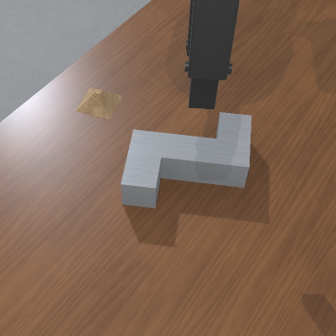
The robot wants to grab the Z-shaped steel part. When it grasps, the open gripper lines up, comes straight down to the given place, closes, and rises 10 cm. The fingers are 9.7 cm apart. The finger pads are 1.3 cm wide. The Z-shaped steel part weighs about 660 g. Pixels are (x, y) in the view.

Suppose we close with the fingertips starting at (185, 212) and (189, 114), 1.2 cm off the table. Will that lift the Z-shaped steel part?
Yes
